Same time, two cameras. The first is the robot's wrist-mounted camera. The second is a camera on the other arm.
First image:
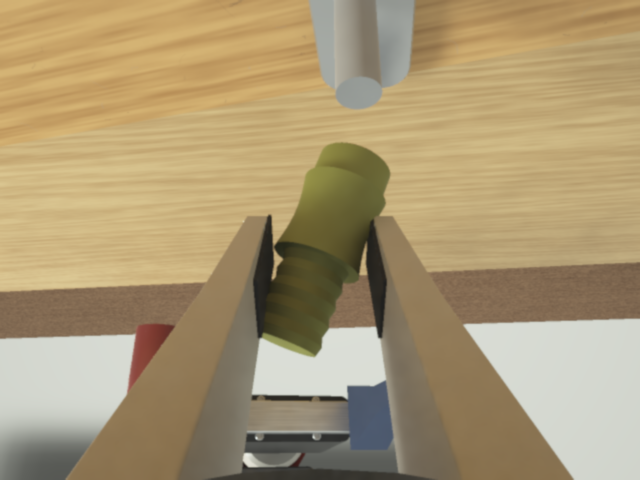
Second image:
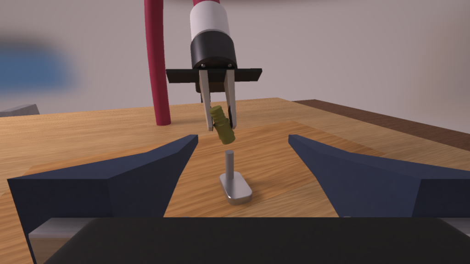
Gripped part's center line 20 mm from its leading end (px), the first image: (328, 232)
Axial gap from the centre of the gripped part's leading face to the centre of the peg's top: 19.1 mm
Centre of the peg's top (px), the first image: (358, 93)
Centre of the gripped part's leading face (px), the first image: (355, 164)
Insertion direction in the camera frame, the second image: [0.00, 0.94, 0.35]
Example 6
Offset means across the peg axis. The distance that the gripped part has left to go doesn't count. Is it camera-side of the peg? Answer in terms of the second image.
Yes.
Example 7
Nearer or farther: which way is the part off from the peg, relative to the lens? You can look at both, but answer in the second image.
Nearer
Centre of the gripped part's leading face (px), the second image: (228, 140)
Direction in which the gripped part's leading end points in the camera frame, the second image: [0.34, 0.84, 0.43]
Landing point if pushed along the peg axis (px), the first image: (353, 105)
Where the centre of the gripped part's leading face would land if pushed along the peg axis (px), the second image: (229, 153)
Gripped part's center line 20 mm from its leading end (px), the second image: (223, 127)
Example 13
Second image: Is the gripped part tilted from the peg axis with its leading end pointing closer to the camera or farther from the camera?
Farther
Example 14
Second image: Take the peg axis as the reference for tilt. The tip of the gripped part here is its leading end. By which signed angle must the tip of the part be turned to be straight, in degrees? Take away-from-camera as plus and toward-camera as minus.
-6°
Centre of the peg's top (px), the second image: (229, 151)
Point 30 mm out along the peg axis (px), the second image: (229, 131)
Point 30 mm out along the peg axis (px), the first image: (363, 193)
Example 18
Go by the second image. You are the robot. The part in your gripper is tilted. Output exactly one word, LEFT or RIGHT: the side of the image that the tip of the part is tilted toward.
RIGHT
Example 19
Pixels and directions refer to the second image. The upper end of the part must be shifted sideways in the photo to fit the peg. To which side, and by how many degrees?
Right, 20°
